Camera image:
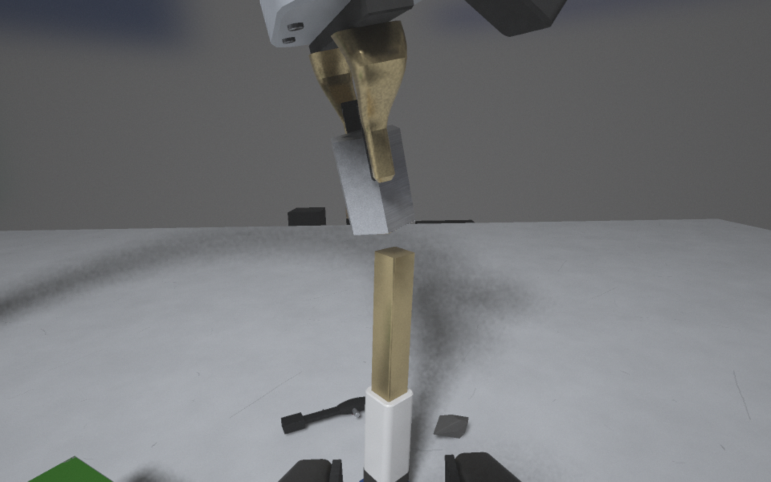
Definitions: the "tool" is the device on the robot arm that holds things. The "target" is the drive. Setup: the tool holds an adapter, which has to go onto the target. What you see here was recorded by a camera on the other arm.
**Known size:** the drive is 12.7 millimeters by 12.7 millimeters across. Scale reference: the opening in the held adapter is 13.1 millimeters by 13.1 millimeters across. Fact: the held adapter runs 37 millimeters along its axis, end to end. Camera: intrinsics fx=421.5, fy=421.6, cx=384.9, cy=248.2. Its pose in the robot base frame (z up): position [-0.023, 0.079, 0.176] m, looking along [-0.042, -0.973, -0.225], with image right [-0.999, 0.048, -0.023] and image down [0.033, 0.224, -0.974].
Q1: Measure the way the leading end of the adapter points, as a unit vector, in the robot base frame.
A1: [-0.17, -0.16, -0.97]
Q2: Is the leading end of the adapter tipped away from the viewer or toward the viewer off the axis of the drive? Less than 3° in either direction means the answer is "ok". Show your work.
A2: If it were straight, the adapter would be seen about 77° from end-on
It's seen about 71° from end-on
Its back end leans 77 - 71 = 6° toward the viewer, so its leading end points away from the viewer
Answer: Away
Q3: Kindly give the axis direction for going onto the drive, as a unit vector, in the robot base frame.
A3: [0.05, -0.06, -1.00]
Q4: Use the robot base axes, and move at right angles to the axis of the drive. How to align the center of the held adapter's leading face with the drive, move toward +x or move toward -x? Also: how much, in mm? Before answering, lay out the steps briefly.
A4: Move to the right ≈ 5.8 mm, along [-1.00, 0.06, -0.05]
Move away from the viewer ≈ -0.1 mm, along [-0.07, -1.00, 0.06]
x: 5.8 × -1.0 + -0.1 × -0.07 = -5.8 mm
Answer: 5.8 mm -x
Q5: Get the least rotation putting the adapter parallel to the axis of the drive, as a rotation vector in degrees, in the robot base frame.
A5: [6, -13, 1]
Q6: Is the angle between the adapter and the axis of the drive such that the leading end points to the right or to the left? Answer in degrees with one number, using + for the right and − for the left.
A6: 12
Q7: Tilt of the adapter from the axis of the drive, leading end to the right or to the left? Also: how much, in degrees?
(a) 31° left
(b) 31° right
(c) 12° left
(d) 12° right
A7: d
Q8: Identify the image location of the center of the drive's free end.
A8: [394, 252]
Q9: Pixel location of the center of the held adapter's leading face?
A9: [381, 222]
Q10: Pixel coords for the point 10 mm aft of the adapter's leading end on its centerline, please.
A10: [377, 200]
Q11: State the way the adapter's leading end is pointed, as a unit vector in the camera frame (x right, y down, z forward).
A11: [0.19, 0.91, 0.38]
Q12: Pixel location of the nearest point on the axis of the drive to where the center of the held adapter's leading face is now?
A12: [395, 223]
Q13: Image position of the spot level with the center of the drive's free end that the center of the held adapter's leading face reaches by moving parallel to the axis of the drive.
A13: [381, 251]
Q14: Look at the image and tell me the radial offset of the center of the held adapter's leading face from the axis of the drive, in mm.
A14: 5.8
